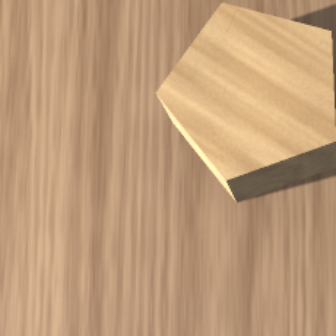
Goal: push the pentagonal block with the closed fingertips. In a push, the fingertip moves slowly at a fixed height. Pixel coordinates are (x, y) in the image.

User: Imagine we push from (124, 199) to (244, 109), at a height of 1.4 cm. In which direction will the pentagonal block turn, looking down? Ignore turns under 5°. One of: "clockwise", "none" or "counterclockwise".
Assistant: none
